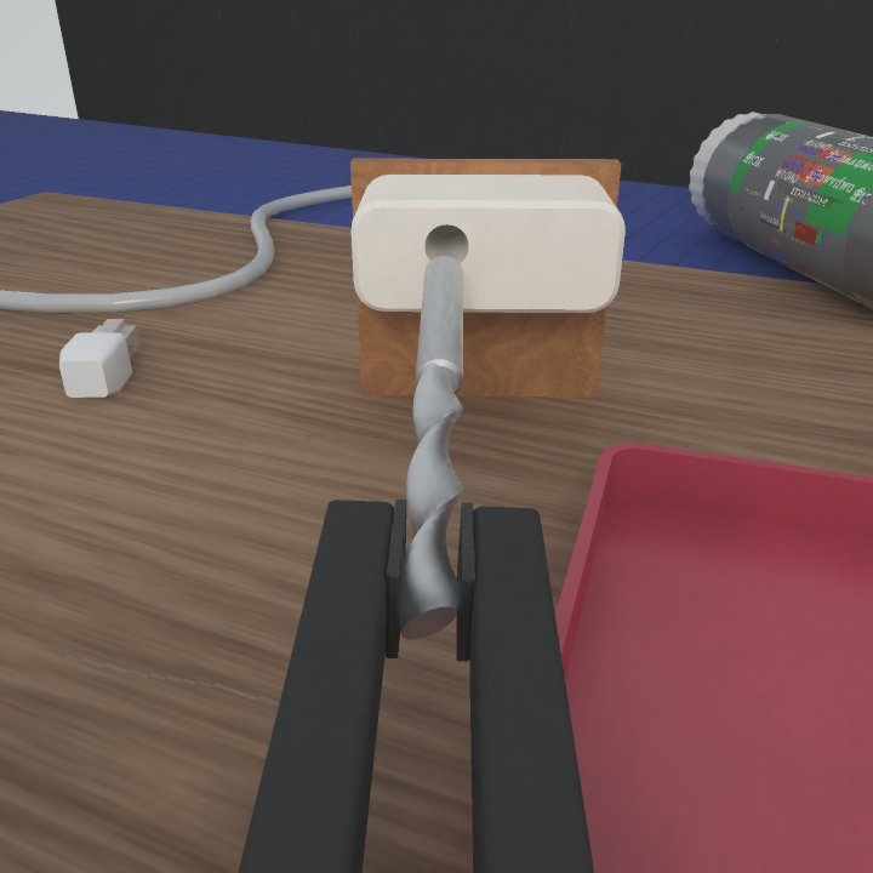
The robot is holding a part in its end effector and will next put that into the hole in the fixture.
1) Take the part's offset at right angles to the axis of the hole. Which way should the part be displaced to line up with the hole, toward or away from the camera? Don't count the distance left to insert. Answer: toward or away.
toward
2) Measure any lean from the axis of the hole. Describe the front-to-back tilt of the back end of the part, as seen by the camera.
Leaning away from the camera
